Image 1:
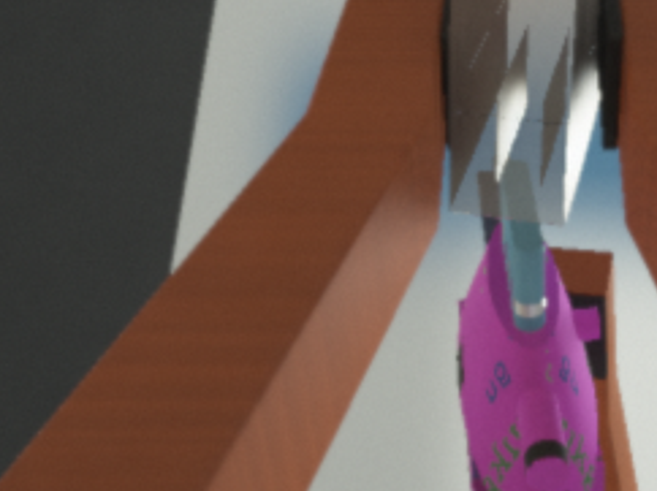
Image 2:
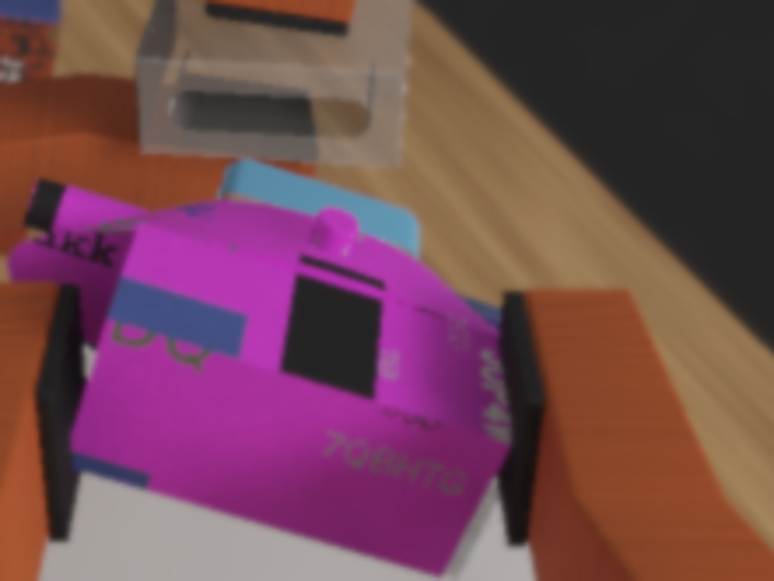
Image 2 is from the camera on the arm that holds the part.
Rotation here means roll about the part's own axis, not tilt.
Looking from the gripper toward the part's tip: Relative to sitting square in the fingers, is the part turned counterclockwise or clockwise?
Clockwise
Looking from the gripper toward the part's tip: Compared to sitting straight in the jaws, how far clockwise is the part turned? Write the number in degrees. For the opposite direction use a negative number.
17
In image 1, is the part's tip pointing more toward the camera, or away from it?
Toward
